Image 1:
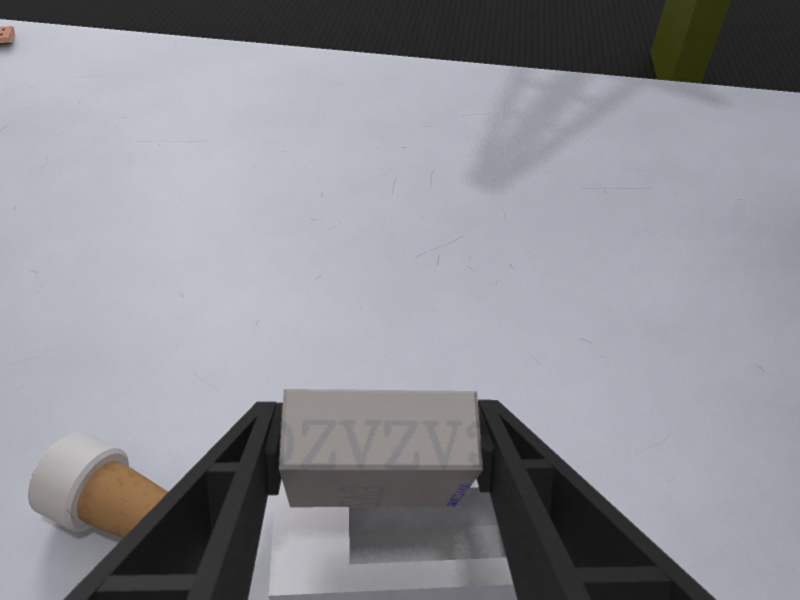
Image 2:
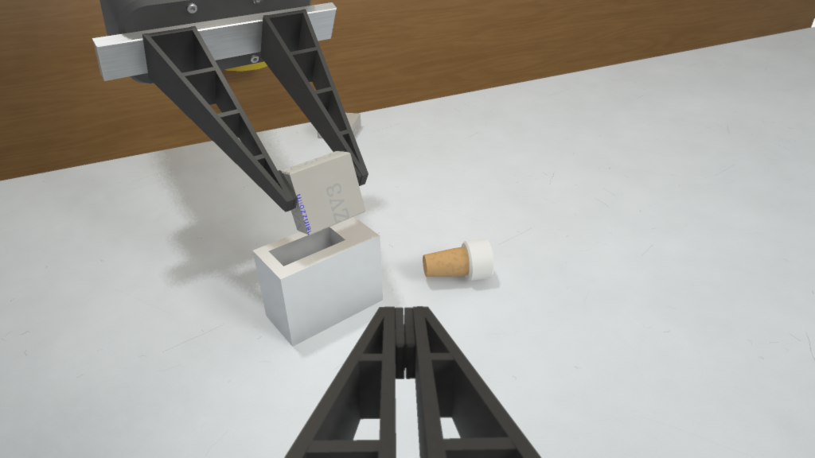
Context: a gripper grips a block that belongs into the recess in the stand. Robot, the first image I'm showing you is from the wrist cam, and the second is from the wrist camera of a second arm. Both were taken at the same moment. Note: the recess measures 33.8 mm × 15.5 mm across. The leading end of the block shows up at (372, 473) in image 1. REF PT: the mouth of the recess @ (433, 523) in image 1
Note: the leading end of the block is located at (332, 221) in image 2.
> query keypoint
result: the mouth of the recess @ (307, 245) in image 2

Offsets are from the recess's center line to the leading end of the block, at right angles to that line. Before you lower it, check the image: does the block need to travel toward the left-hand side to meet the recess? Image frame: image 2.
Yes
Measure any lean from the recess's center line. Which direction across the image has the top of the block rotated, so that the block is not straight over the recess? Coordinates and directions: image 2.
Left
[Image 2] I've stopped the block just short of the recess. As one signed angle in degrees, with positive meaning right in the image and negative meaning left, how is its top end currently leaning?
-9°
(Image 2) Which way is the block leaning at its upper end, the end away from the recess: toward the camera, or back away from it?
Back away from it
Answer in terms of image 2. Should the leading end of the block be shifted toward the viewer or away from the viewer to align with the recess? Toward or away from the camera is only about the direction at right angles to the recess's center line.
toward
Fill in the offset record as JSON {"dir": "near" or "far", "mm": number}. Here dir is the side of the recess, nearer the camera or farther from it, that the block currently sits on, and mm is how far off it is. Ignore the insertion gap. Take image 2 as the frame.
{"dir": "far", "mm": 1.0}
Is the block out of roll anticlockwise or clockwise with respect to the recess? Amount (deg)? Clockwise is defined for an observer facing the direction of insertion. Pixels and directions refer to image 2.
clockwise, 2 degrees
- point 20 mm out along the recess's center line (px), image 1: (440, 469)
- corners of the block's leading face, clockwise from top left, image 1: (296, 444), (447, 444), (450, 504), (293, 504)
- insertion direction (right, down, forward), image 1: [-0.02, 0.71, 0.70]
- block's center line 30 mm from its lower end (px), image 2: (314, 161)
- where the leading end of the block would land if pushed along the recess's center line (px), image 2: (334, 241)
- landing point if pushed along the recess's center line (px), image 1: (372, 503)
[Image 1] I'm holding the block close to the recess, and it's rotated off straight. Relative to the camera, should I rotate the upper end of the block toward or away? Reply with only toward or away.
away
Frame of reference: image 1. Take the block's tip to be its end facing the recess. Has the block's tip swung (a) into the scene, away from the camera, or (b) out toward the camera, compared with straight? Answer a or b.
a
